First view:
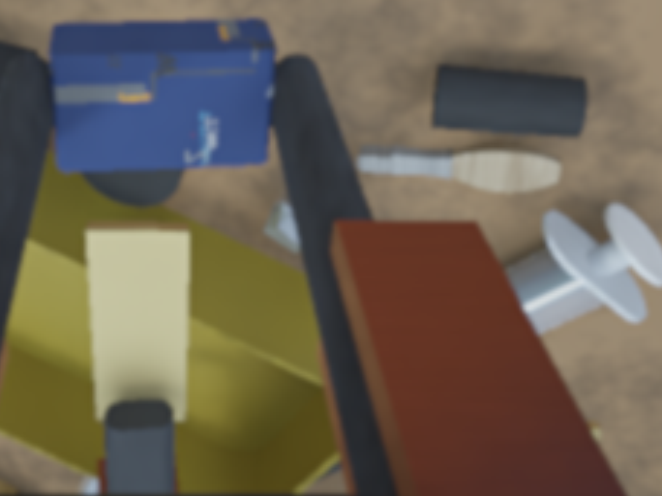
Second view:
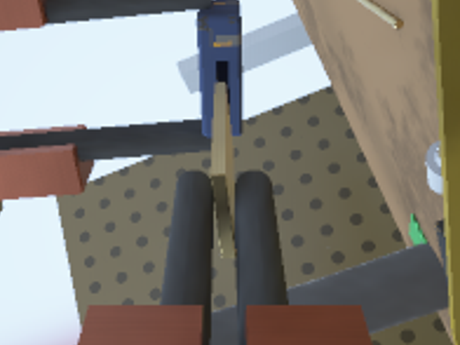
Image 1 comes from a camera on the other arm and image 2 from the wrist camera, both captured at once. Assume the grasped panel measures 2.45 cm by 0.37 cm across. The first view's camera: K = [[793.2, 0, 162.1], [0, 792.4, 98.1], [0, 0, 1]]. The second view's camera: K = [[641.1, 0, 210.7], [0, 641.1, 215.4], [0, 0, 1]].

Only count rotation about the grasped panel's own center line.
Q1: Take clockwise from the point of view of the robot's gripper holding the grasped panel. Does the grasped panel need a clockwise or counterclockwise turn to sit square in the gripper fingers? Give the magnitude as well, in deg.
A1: 6° clockwise
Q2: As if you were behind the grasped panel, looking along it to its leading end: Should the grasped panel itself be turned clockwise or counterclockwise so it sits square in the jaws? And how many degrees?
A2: 6° clockwise
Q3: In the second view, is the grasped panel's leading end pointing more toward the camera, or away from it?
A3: Away
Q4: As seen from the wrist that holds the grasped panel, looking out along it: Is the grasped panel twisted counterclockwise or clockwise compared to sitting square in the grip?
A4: Counterclockwise
